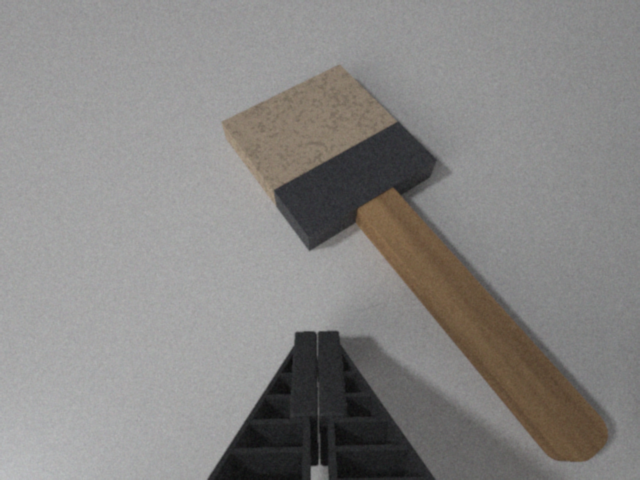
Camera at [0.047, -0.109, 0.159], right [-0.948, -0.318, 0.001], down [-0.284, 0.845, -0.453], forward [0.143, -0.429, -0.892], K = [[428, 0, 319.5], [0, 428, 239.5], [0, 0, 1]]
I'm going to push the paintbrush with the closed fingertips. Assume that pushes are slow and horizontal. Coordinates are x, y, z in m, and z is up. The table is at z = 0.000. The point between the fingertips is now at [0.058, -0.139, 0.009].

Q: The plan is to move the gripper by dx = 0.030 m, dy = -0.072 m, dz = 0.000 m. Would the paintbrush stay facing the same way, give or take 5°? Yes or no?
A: No

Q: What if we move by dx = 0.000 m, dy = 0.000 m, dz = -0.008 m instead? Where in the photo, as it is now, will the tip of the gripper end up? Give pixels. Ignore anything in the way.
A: [317, 358]

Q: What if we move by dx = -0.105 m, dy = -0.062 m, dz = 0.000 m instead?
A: [635, 284]

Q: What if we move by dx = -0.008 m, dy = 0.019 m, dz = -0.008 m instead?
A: [322, 420]

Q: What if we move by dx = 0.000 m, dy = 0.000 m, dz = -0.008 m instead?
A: [317, 358]
